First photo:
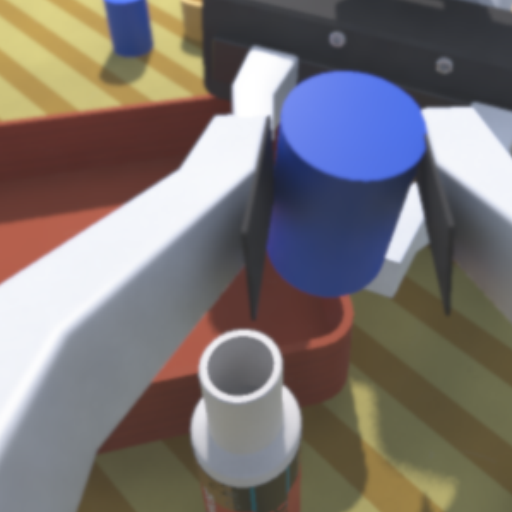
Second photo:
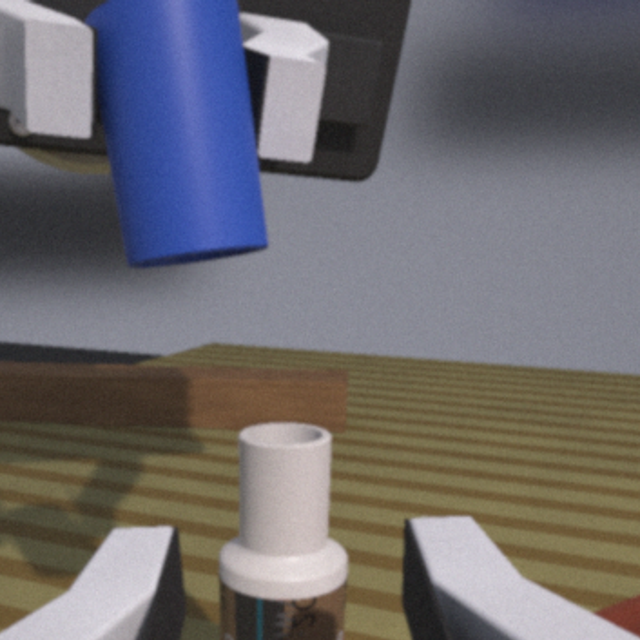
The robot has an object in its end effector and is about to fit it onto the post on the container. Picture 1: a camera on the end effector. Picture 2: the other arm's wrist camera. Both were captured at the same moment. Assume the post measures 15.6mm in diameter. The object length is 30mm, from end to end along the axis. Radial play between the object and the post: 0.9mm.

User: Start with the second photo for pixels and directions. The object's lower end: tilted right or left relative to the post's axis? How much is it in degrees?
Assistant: Right, 8 degrees
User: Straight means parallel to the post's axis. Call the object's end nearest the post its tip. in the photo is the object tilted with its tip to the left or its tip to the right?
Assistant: right
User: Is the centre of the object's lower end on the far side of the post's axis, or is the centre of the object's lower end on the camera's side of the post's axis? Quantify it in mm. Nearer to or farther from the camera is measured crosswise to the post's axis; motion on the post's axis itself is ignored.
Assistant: Camera's side, 9.8 mm
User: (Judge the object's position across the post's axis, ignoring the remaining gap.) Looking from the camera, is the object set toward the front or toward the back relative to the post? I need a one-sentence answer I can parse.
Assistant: It is set toward the front.
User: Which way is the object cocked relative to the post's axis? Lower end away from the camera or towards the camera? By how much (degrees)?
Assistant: Towards, 6 degrees
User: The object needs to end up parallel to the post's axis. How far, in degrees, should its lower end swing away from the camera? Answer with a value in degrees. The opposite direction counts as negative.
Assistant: +6
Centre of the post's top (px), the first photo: (240, 364)
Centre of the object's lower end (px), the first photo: (326, 244)
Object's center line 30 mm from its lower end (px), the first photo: (354, 123)
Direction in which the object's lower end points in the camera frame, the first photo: [-0.13, 0.68, 0.73]
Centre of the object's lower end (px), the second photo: (198, 258)
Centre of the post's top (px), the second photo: (285, 433)
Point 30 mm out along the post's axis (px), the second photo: (287, 243)
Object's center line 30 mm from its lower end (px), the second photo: (162, 19)
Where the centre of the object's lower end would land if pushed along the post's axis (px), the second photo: (203, 449)
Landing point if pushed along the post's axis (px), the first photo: (322, 340)
